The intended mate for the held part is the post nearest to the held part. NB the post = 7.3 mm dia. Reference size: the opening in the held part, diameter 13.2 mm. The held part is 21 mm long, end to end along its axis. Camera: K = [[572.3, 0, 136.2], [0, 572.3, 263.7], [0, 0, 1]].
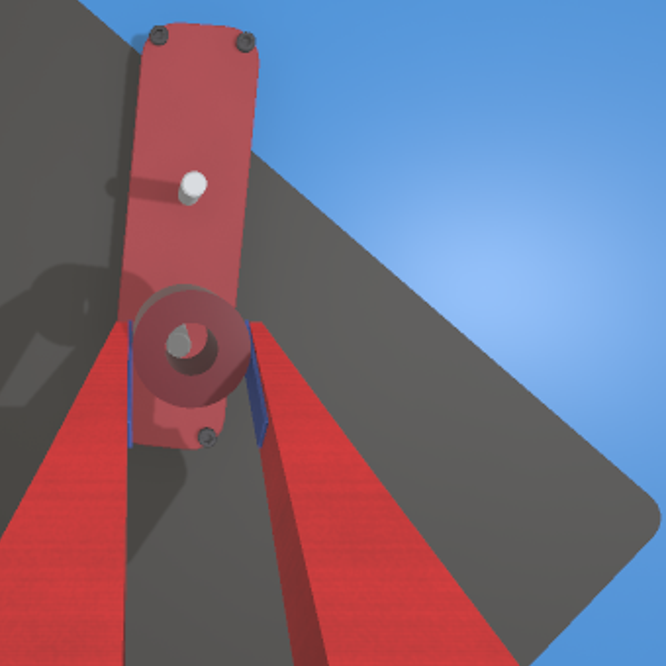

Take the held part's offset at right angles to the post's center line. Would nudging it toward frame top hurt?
Yes
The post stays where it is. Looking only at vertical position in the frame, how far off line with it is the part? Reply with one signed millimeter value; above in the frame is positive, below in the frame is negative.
+3 mm
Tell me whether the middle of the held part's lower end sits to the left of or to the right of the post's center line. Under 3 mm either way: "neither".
neither
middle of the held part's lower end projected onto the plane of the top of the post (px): (183, 334)
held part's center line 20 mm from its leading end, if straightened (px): (187, 347)
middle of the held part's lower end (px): (184, 335)
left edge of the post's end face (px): (168, 345)
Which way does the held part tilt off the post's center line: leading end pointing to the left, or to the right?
left
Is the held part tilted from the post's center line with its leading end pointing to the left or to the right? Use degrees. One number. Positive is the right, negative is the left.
-3
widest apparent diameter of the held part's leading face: 103 px
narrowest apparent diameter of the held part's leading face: 102 px
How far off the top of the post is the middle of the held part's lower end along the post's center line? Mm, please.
Can't tell exactly when looking along the axis: roughly 0 to 5 mm. A look from the side would settle it.
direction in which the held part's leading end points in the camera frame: [0.00, -0.04, 1.00]
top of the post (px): (178, 345)
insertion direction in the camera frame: [0.04, -0.03, 1.00]
